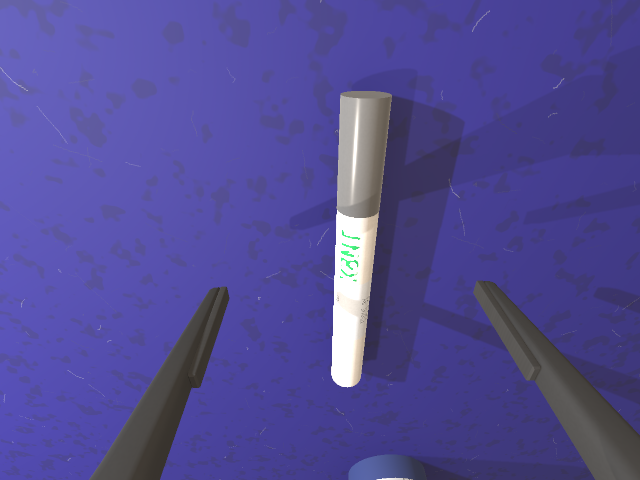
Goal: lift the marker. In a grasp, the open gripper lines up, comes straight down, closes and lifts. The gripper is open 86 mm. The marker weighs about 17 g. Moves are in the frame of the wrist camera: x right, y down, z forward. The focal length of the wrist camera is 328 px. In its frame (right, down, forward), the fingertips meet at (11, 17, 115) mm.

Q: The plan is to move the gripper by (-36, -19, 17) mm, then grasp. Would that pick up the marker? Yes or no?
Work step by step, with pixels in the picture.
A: Open fingertips: (150, 238) and (364, 232)
Their height above the table: 8 mm
Way in: a finger hits the marker at (368, 237).
Answer: No

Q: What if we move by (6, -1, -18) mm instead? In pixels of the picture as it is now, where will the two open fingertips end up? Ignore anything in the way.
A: (232, 299) and (522, 292)

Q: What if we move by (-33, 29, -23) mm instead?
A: (88, 407) and (394, 400)

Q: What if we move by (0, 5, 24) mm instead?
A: (244, 295) and (447, 290)

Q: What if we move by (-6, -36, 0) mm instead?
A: (210, 190) and (456, 184)

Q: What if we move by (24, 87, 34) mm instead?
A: (302, 470) and (491, 466)
